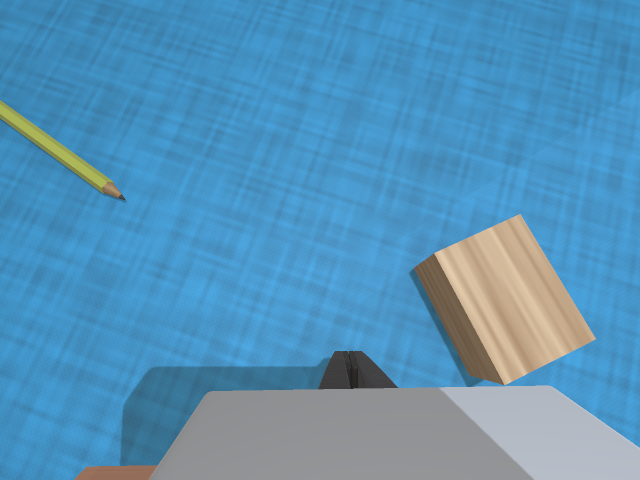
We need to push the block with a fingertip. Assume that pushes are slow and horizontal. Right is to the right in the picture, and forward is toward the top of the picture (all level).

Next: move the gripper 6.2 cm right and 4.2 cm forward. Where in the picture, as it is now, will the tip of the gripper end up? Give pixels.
[498, 261]

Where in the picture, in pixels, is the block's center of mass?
[493, 299]

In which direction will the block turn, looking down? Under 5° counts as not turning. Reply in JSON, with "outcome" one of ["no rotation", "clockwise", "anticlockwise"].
{"outcome": "clockwise"}

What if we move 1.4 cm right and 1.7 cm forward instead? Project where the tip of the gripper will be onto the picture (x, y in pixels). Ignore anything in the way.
[382, 325]

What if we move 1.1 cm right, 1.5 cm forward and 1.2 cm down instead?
[372, 330]

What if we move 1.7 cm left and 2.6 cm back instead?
[302, 446]

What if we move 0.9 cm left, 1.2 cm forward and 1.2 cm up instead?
[325, 340]

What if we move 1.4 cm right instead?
[384, 371]

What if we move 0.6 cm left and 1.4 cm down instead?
[330, 367]
